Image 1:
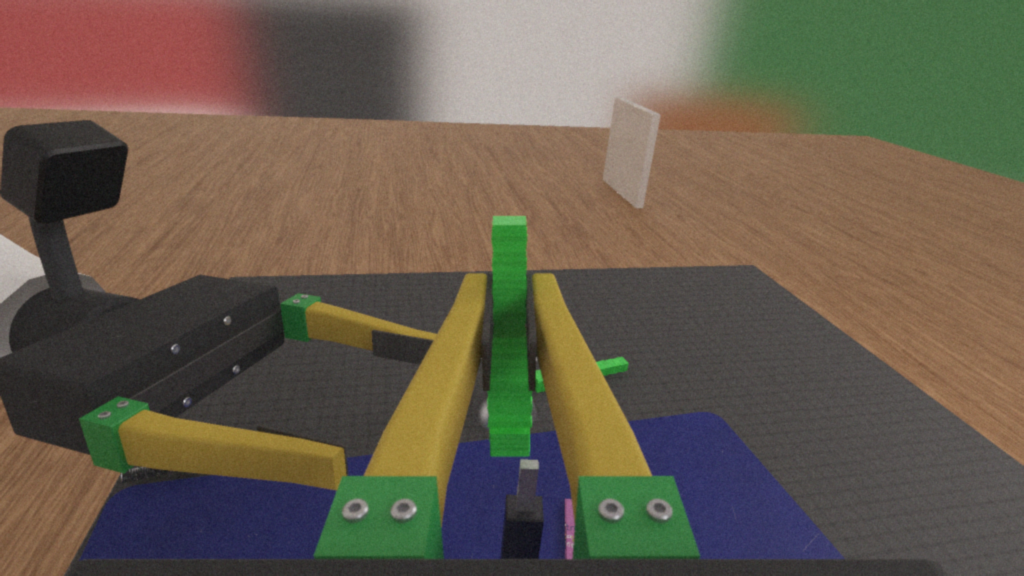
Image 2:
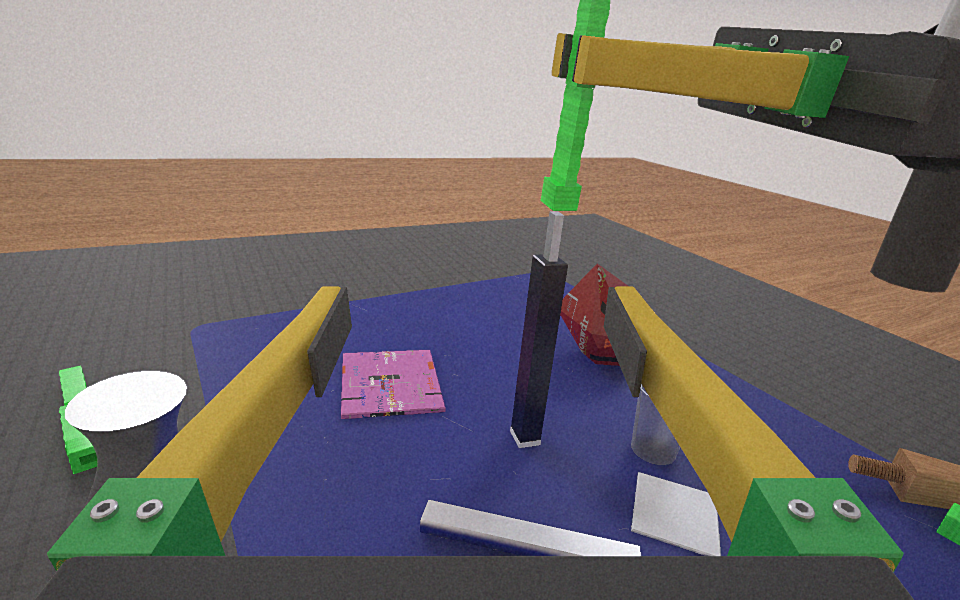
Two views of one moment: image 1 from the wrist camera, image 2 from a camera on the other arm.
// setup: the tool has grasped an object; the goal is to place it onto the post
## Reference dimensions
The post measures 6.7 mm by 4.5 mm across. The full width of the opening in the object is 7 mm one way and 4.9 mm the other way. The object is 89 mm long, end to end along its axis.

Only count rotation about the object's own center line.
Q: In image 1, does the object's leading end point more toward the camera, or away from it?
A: Away
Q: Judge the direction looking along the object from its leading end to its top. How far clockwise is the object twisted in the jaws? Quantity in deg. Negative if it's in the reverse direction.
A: 0
